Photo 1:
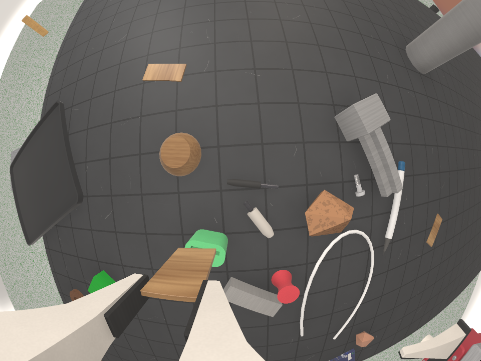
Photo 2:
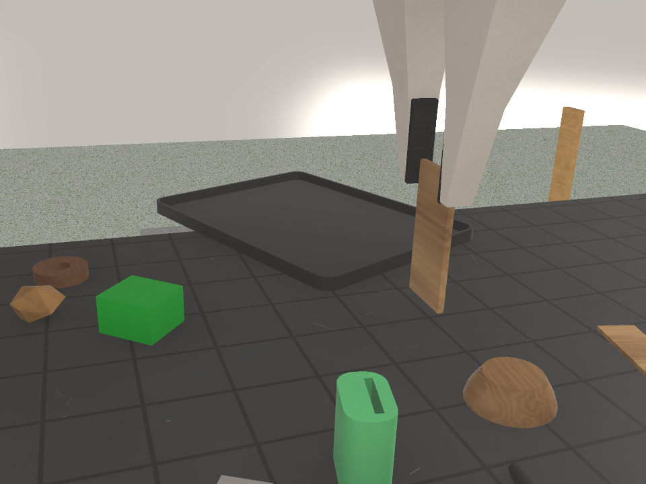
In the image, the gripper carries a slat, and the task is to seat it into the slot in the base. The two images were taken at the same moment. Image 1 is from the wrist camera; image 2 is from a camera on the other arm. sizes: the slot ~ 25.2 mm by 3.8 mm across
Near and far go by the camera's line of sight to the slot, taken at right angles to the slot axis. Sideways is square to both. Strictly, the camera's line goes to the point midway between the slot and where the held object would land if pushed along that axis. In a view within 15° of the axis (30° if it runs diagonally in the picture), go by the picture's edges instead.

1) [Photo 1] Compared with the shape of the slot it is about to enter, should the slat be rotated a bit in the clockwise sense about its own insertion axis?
Yes

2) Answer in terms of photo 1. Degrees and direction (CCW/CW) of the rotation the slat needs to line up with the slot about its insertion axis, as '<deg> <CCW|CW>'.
12 CW

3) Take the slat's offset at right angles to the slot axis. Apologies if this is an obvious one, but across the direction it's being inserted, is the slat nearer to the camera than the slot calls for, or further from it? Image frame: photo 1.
nearer

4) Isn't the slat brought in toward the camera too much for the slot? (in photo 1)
Yes
